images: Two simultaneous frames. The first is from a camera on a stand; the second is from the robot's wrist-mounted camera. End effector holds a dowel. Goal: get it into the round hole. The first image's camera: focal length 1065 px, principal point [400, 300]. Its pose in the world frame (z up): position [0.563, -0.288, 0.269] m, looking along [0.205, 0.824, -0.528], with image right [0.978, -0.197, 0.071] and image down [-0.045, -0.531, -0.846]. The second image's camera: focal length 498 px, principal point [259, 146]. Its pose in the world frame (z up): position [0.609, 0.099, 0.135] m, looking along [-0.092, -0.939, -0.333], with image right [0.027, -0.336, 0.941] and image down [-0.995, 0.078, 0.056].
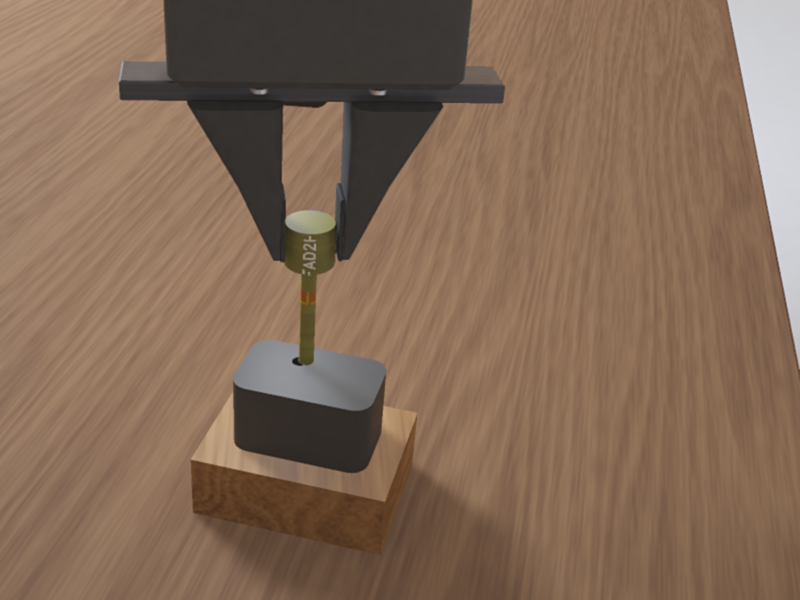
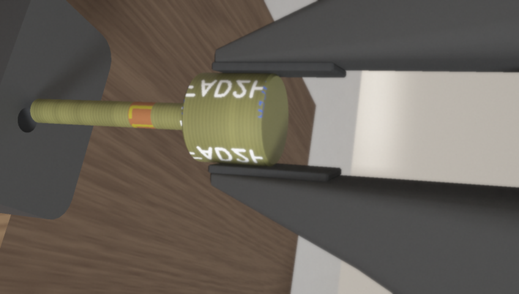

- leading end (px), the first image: [306, 361]
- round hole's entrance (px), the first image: [299, 361]
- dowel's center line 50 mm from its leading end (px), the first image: [310, 234]
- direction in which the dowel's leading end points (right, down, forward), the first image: [-0.07, 0.85, 0.53]
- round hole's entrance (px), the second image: [27, 120]
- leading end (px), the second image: [38, 110]
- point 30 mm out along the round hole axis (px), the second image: [147, 125]
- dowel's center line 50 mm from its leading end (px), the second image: [251, 119]
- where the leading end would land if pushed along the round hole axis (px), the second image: [34, 110]
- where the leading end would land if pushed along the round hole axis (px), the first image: [306, 364]
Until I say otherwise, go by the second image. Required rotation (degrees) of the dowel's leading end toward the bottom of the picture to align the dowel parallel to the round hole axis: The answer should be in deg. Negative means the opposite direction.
0
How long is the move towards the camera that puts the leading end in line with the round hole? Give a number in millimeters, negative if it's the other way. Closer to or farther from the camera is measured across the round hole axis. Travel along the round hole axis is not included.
1.8
